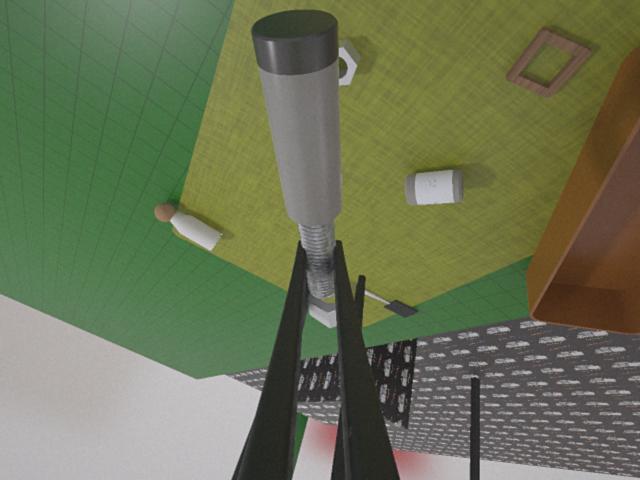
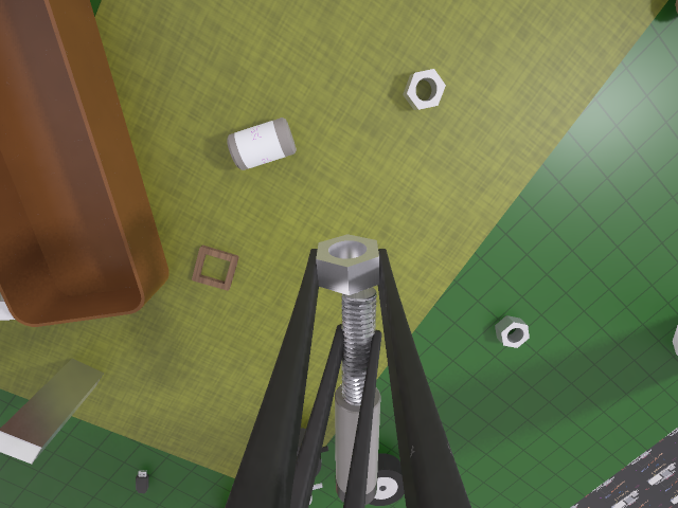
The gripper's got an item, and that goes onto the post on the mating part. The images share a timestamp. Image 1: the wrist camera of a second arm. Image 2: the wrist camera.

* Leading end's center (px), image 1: (332, 291)
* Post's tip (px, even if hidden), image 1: (323, 286)
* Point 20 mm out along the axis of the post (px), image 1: (325, 306)
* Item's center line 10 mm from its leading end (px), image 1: (333, 302)
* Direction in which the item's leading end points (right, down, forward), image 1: [-0.10, -0.74, -0.67]
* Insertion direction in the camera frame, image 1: [-0.07, -0.66, -0.75]
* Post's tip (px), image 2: (359, 290)
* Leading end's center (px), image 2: (348, 276)
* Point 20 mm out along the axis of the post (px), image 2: (359, 248)
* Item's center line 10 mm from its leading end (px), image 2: (347, 256)
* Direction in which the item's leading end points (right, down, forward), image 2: [0.06, 0.88, 0.47]
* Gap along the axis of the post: 6.1 mm
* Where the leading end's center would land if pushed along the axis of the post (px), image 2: (348, 288)
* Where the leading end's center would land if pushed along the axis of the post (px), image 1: (332, 285)

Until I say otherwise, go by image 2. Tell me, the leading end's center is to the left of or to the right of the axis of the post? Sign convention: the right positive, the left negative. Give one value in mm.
-4.5

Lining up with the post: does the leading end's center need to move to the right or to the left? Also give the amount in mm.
Right, 4.5 mm

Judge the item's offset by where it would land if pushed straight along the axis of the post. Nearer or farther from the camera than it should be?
farther

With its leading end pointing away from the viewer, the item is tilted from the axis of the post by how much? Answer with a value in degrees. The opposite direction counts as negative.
6
